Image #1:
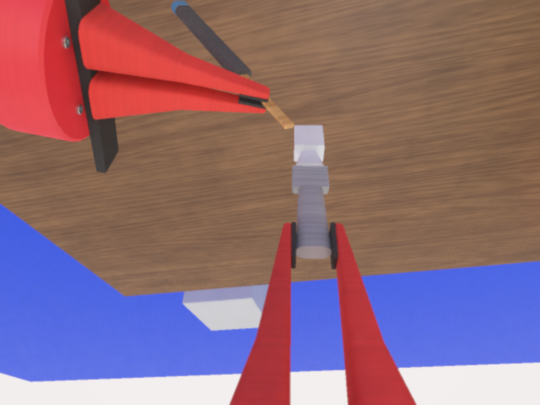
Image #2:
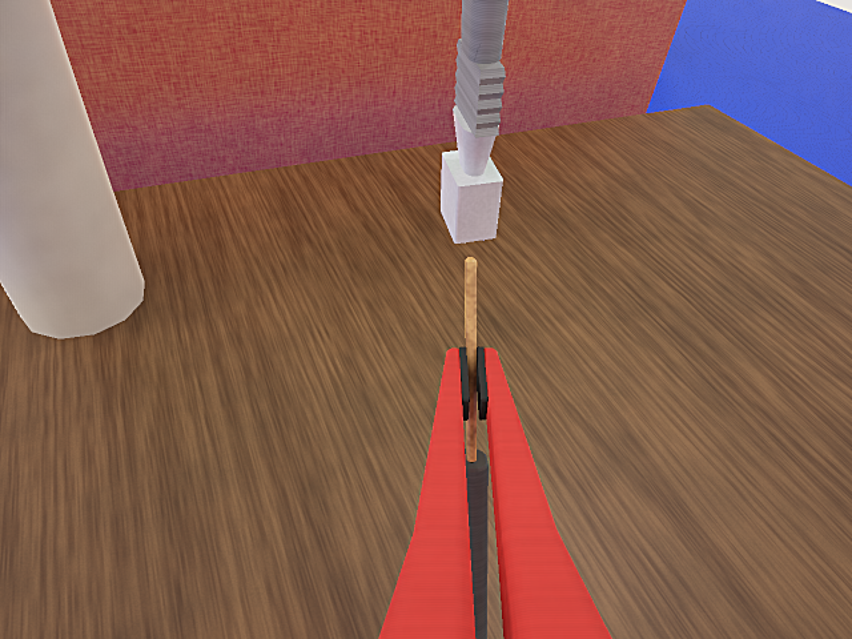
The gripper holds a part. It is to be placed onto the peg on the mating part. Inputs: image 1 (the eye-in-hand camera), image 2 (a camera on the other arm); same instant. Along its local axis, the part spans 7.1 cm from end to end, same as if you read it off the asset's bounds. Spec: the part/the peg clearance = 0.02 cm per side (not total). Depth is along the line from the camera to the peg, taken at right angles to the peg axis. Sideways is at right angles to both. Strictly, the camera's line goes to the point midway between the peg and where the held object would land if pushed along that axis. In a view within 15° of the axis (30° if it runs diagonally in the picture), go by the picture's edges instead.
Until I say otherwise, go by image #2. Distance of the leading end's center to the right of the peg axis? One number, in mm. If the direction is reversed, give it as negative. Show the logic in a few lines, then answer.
Leading end at [467, 223], peg at [471, 258]
Gap along the axis ≈ 7.3 mm
Pushed straight on, it lands at [467, 255]
Its miss has a component of 3.7 px to the left
Scale that way ≈ 4.3 px/mm
Offset = 3.7 / 4.3 = 0.9 mm
Answer: -0.9
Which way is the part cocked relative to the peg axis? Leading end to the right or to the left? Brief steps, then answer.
Leading end at [467, 223]
30 mm back along its center line: [476, 100]
If it were straight, that would be at [467, 87]
The difference has a component of 9.4 px to the right
At about 4.79 px/mm, that's 9.4 / 4.79 = 2.0 mm
Its rear end leans asin(2.0 / 30) = 4° that way, so its leading end points to the left
Answer: left
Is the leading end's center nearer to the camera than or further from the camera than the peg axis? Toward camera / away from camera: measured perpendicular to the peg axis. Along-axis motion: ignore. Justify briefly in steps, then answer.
Image #2: leading end at [467, 223], peg at [471, 258]
Image #1: leading end at [308, 133], peg at [290, 127]
Let g be the gap along the axis, d the offset away from image #2's camera, and s the offset to the right in image #2
s ≈ -0.9 mm
In image #2 it looks 8.0 mm out along the axis: 0.99 g + 0.13 d = 8.0
In image #1 it looks 4.4 mm across the axis (right is positive): 0.64 d - 0.77 s = 4.4
Solving: g = 7.3 mm, d = 5.8 mm
Answer: further
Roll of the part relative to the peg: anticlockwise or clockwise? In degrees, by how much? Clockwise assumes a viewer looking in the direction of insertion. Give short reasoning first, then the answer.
Across its leading end, its midline runs from [446, 226] to [487, 221]
Matched to the peg, that would run from [446, 223] to [488, 224]
So it's rolled about 14° anticlockwise
Answer: anticlockwise, 14°
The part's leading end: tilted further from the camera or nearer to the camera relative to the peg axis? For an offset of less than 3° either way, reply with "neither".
further
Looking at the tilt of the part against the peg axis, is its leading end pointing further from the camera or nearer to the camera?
further
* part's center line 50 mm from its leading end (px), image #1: [311, 209]
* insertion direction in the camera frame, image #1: [-0.51, -0.69, 0.51]
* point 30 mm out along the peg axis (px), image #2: [471, 119]
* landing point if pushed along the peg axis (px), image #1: [299, 124]
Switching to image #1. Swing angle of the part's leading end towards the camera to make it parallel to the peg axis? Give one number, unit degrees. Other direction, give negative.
+25
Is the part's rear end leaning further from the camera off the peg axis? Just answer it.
no
